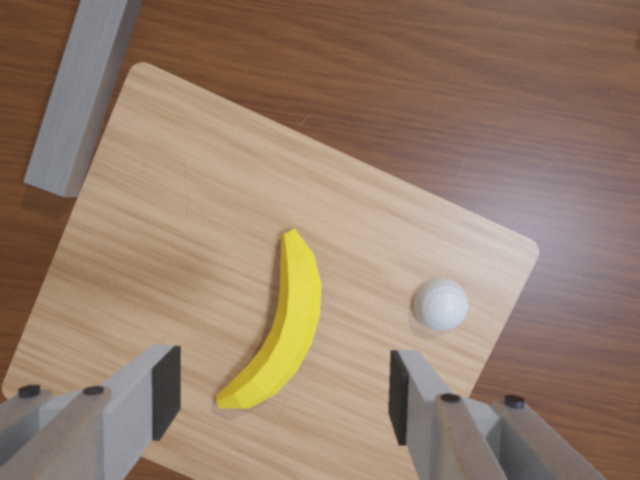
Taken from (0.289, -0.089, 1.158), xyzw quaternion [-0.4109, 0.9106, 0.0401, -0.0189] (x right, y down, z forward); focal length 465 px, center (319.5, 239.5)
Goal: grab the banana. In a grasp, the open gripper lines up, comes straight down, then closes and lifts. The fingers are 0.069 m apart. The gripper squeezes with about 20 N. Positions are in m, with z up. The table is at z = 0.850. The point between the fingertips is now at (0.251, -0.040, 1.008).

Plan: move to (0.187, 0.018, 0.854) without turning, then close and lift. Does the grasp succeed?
No

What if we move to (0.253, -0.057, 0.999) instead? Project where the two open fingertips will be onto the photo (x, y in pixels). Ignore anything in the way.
(219, 332) and (415, 337)

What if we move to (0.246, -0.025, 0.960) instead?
(196, 366) and (353, 369)

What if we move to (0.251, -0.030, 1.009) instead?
(157, 398) and (364, 402)

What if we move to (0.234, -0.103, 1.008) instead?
(358, 294) and (568, 298)
